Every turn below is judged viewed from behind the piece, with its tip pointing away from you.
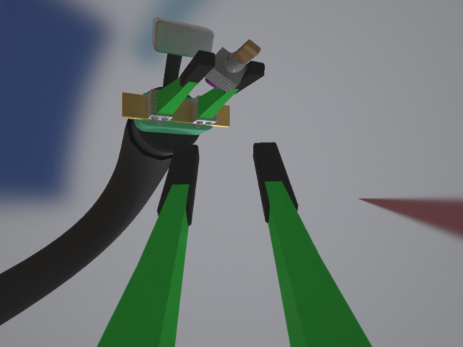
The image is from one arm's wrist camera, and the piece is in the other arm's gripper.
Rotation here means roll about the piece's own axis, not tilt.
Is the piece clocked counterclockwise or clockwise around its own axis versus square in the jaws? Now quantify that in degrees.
Counterclockwise, 26.9°
